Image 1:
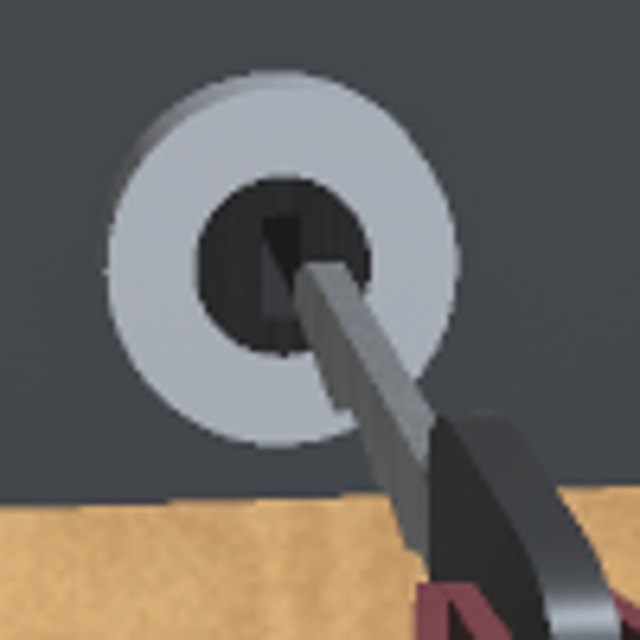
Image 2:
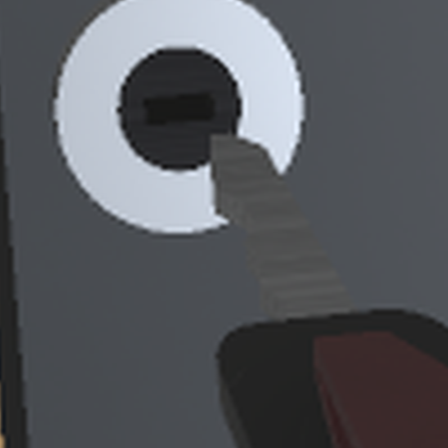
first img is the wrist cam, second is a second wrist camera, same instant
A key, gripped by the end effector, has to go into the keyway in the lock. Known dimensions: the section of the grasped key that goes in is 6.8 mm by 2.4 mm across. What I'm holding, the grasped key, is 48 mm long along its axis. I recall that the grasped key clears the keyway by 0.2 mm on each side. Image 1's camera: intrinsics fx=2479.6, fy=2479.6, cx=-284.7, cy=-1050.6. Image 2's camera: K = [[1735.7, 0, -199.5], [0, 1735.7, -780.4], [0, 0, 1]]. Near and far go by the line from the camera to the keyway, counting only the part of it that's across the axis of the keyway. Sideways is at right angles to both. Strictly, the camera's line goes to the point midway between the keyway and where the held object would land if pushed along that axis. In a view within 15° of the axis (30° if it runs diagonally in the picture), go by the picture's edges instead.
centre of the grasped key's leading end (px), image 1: (312, 289)
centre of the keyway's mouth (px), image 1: (282, 266)
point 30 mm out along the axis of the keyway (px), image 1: (418, 526)
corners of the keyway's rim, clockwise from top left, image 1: (262, 216), (301, 214), (303, 316), (263, 317)
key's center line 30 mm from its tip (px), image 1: (466, 567)
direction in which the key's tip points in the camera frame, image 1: [-0.05, 0.02, 1.00]
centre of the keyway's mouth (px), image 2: (179, 108)
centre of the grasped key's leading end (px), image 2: (222, 146)
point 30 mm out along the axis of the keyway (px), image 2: (268, 288)
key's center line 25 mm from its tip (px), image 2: (307, 308)
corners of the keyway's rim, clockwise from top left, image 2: (143, 98), (213, 91), (215, 119), (145, 126)
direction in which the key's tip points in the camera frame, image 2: [-0.04, 0.00, 1.00]
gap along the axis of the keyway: 0.0076 m
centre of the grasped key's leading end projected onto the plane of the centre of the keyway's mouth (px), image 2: (202, 106)
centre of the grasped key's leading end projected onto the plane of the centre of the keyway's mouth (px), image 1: (282, 233)
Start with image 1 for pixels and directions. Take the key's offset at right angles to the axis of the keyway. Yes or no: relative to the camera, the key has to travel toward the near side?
No
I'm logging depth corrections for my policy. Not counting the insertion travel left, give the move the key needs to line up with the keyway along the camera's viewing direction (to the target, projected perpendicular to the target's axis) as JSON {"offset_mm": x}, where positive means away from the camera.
{"offset_mm": 2.0}
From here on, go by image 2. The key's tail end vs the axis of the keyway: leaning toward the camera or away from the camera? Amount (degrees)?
away, 1°
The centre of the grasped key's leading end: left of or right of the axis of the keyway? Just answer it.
right
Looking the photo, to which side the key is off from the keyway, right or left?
Right
